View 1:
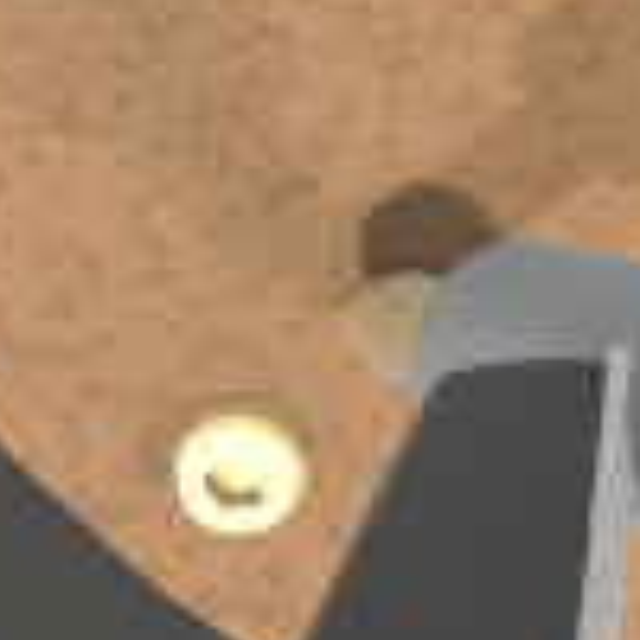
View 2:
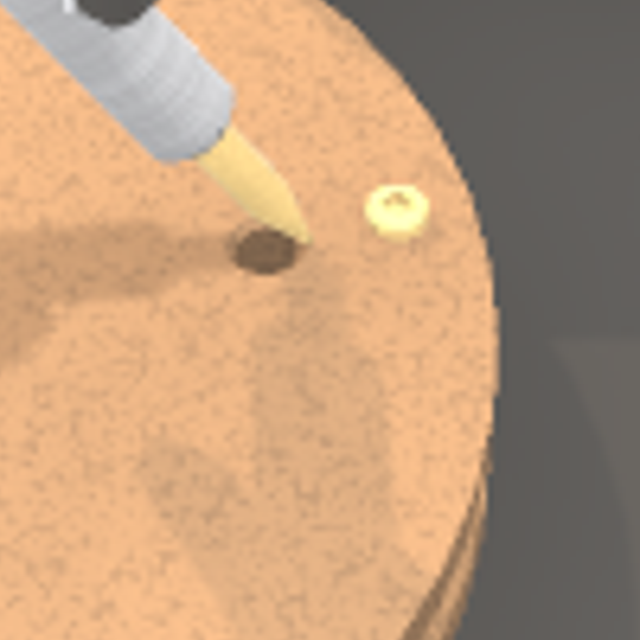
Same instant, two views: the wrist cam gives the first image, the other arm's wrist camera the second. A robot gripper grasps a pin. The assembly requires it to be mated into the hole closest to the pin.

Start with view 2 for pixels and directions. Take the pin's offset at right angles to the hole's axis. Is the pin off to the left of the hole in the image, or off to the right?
It's off to the right.
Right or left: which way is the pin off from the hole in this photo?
It's off to the right.
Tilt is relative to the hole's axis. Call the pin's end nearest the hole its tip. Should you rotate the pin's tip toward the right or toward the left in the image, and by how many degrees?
Toward the left, 34°
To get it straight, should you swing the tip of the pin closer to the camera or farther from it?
farther
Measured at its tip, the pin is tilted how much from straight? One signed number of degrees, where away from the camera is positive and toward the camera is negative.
-3°
